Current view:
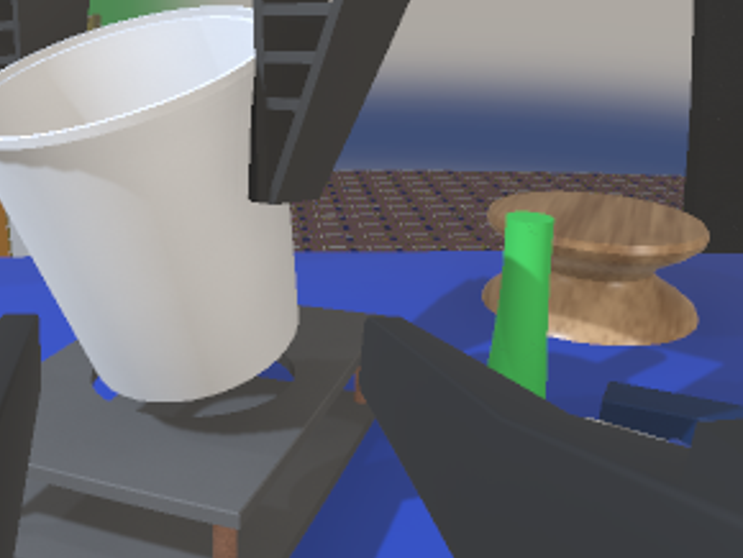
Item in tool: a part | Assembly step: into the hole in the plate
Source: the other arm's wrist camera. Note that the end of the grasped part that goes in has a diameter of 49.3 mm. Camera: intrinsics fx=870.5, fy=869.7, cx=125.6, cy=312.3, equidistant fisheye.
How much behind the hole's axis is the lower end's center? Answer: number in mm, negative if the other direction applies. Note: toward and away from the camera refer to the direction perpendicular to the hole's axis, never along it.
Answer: -18.1
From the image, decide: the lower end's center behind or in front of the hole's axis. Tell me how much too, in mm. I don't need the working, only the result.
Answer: 18.1 mm in front
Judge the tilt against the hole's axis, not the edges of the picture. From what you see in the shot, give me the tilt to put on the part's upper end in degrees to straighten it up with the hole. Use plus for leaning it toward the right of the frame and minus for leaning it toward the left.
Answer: 12°
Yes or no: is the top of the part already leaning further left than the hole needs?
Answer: yes
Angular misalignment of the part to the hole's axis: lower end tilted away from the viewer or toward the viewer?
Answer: away
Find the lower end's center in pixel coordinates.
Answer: [194, 332]
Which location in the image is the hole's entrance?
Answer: [192, 371]
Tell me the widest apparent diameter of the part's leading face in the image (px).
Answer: 210
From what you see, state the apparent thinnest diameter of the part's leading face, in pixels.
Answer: 117
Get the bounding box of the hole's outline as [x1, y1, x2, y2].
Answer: [91, 334, 294, 417]
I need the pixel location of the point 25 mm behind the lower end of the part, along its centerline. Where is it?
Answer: [166, 242]
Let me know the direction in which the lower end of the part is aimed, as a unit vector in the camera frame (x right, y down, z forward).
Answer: [0.28, 0.81, 0.52]
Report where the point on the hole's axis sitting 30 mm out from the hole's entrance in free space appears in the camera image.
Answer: [188, 260]
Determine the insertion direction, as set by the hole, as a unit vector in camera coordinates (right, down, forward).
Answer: [0.06, 0.94, 0.33]
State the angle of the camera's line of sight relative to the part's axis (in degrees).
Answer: 56
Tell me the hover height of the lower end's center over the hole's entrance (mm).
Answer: 17.7
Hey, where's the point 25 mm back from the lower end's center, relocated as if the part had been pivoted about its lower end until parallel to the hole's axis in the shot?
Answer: [190, 228]
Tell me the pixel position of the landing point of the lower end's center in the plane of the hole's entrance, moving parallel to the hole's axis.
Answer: [197, 401]
